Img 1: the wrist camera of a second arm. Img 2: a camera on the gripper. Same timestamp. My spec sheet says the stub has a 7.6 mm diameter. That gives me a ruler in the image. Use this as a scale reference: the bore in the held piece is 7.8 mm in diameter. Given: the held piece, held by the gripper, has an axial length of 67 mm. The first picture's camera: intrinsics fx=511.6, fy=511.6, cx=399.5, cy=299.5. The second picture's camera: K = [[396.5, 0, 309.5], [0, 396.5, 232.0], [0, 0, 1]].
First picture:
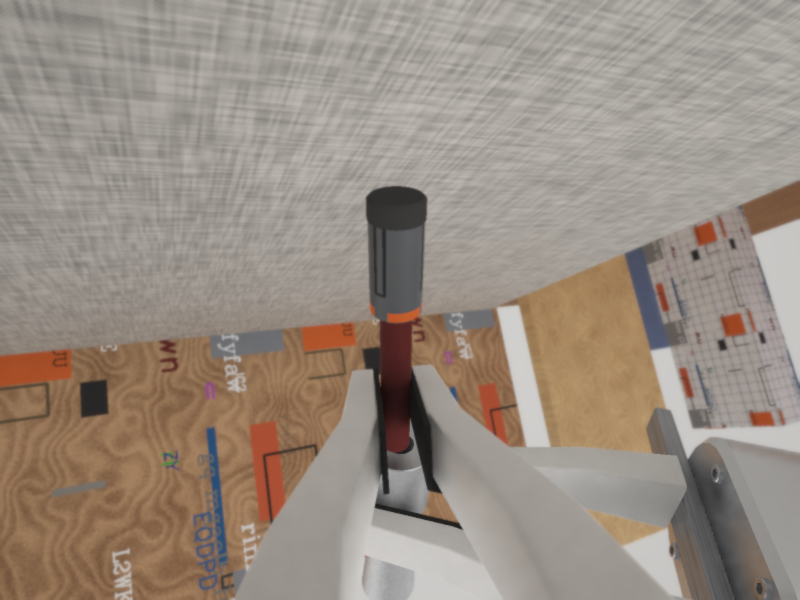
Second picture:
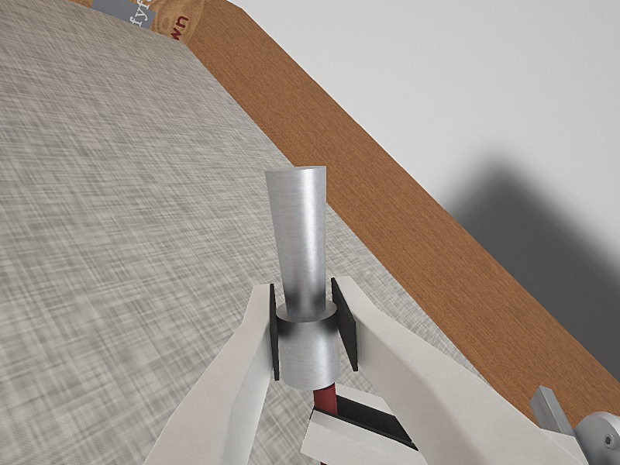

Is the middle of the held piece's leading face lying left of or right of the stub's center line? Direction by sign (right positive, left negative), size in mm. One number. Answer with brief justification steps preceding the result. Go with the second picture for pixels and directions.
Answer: Leading end at [311, 373], stub at [323, 382]
Gap along the axis ≈ 4.7 mm
Pushed straight on, it lands at [312, 385]
Its miss has a component of 11.3 px left
Scale that way ≈ 3.0 px/mm
Offset = 11.3 / 3.0 = 3.8 mm
=> -3.8

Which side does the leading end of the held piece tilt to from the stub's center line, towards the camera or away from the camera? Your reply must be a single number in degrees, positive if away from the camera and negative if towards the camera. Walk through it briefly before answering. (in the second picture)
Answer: Leading end at [311, 373]
50 mm back along its center line: [299, 224]
If it were straight, that would be at [296, 227]
The difference has a component of 2.1 px away from the camera
At about 0.83 px/mm, that's 2.1 / 0.83 = 2.5 mm
Its rear end leans asin(2.5 / 50) = 3° that way, so its leading end points towards the camera
=> -3
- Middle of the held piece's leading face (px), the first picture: [400, 443]
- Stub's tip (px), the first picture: [395, 441]
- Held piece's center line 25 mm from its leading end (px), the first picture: [394, 501]
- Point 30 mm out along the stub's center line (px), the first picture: [395, 511]
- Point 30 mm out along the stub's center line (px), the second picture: [315, 300]
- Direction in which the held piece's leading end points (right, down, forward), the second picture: [0.07, 0.97, 0.22]
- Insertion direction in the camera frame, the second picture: [0.09, 0.96, 0.27]
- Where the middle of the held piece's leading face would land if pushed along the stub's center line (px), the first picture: [400, 431]

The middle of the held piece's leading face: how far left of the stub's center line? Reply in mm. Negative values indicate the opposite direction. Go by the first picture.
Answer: -1.3

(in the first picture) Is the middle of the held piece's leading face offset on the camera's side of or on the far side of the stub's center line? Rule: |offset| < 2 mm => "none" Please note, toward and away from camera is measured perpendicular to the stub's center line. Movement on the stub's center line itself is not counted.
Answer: Far side

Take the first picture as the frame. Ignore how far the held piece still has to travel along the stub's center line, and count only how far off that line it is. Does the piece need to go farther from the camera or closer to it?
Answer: Closer to the camera, by 3.6 mm.
